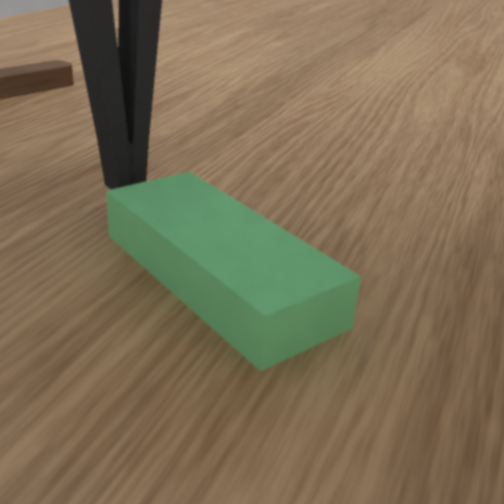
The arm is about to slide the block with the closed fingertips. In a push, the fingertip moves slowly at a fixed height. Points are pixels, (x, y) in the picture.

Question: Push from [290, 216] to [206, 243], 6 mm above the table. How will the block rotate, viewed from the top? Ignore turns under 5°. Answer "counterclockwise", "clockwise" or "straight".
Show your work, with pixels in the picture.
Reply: In the picture, it goes mostly left.
The center of mass is at [218, 253]. Projected to the push's height, it's at [218, 261].
The push's line passes above the center of mass.
Pushing left, above the center of mass, turns it counterclockwise.
Answer: counterclockwise
